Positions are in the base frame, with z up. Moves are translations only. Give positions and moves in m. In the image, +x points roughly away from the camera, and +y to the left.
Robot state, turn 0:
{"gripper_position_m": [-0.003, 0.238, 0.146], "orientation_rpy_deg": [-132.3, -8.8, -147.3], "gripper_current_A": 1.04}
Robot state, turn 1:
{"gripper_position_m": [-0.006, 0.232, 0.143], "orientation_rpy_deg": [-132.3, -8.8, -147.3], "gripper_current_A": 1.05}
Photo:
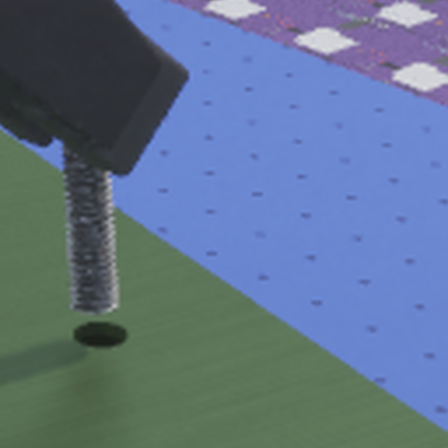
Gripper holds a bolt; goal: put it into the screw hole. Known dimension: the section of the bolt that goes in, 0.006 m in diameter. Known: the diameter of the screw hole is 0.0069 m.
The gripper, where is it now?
[-0.006, 0.232, 0.143]

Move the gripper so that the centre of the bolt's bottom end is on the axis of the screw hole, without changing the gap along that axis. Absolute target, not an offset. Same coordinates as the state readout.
[-0.005, 0.231, 0.143]

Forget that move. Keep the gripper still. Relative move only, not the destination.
[0.000, 0.000, 0.000]

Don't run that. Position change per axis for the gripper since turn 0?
[-0.003, -0.006, -0.003]
